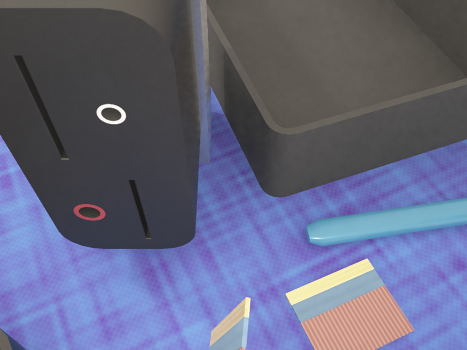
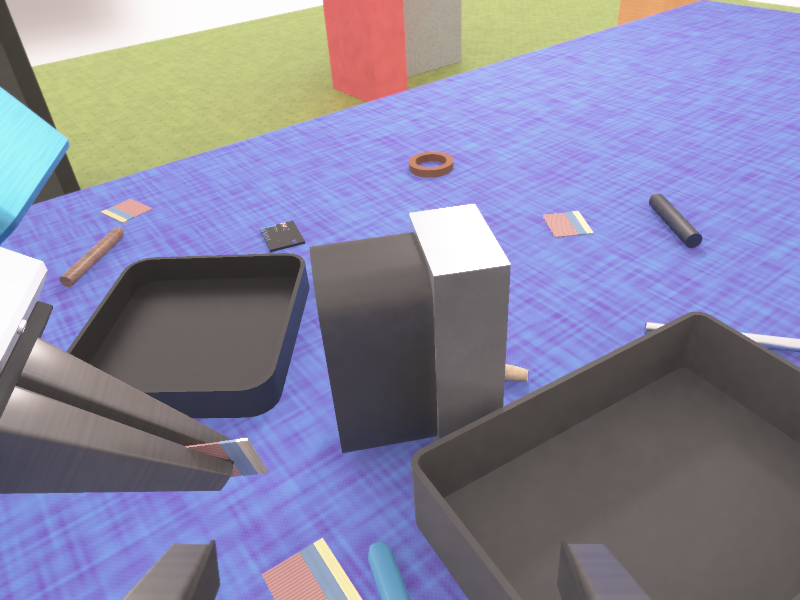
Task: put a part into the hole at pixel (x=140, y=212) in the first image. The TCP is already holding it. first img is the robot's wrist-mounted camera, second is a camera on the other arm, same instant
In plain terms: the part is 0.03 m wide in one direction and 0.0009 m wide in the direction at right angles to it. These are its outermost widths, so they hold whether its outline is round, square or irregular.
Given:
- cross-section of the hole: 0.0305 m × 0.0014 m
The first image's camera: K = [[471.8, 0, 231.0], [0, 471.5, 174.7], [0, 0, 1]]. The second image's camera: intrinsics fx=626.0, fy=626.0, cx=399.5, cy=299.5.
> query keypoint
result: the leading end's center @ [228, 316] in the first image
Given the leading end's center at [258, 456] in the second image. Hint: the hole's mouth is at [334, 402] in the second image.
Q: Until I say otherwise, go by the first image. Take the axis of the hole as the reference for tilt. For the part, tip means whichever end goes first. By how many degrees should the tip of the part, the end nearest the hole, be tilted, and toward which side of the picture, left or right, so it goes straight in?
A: 6° to the left

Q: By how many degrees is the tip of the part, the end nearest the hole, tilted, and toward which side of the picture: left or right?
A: 6° to the right

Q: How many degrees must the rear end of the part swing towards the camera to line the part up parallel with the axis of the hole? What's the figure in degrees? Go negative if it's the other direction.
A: 3

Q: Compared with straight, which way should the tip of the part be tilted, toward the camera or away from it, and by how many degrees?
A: Away from the camera, 3°

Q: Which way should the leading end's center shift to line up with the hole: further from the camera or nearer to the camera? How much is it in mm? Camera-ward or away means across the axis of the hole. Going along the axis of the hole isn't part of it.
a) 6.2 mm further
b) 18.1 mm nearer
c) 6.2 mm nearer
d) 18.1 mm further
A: a

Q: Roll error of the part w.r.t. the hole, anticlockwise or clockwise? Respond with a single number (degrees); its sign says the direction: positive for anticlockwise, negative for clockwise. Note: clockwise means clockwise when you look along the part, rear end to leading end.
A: -16

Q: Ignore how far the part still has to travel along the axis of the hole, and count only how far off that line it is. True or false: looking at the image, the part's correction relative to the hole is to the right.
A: False

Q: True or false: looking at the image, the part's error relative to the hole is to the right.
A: True

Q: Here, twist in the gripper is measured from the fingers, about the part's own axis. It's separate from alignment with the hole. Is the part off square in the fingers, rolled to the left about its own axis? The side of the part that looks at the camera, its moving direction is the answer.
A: No
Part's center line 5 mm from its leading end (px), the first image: [226, 338]
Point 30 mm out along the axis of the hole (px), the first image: [126, 319]
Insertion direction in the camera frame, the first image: [0.00, -0.81, 0.59]
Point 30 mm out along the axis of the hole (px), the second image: [261, 414]
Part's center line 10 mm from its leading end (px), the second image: [231, 459]
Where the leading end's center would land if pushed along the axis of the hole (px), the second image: [339, 441]
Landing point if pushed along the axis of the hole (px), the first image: [229, 205]

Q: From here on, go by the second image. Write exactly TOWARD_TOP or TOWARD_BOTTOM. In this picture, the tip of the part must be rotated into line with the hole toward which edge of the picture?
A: TOWARD_TOP

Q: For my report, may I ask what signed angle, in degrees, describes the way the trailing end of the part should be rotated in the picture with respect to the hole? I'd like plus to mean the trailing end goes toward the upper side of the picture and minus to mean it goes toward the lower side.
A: -3°
